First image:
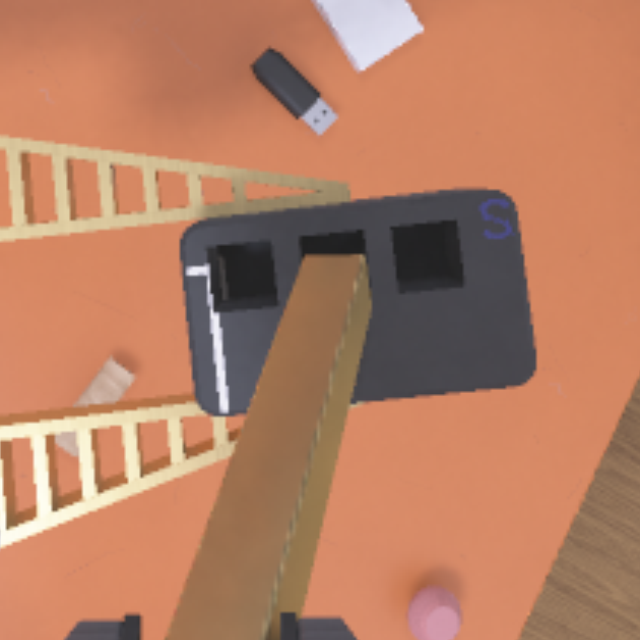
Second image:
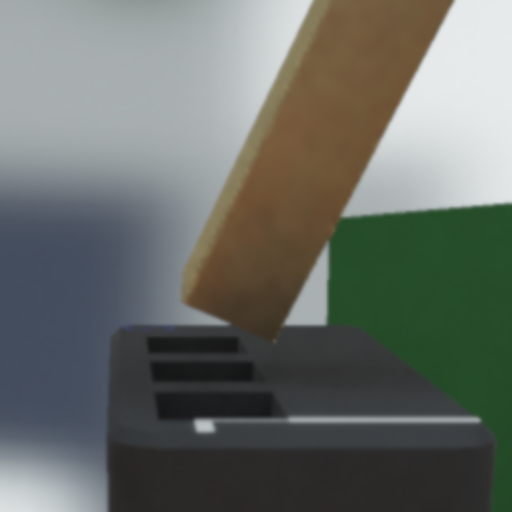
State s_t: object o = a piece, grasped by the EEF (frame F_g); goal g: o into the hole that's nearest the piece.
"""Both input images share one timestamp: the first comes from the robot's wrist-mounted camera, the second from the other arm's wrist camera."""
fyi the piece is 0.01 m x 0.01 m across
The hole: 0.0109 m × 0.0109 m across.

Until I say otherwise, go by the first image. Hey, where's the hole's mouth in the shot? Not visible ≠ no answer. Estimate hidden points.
[334, 266]
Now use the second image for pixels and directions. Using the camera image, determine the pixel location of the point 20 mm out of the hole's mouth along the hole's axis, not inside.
[208, 168]
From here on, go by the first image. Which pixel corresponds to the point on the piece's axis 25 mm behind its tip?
[310, 376]
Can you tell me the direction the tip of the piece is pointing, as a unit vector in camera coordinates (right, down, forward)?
[0.22, -0.33, 0.92]
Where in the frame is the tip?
[337, 283]
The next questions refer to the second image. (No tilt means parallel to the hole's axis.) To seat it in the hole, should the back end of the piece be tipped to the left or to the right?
left
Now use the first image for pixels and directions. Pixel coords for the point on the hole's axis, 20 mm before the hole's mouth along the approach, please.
[337, 278]
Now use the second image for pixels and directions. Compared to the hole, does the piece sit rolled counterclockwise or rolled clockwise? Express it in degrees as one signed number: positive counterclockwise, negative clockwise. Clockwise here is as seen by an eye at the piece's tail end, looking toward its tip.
-1
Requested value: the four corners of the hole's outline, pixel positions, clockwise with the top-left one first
[149, 360], [253, 360], [266, 382], [152, 382]
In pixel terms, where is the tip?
[227, 305]
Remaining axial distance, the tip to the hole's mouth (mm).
7 mm
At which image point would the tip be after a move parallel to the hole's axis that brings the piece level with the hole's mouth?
[226, 371]
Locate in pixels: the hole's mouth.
[205, 371]
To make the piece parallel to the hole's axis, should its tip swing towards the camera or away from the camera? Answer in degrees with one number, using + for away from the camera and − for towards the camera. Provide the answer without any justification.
-12
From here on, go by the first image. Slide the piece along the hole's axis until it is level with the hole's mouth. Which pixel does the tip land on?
[336, 279]
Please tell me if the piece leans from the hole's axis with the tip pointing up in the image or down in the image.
up
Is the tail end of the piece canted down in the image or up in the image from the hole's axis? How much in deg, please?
down, 24°
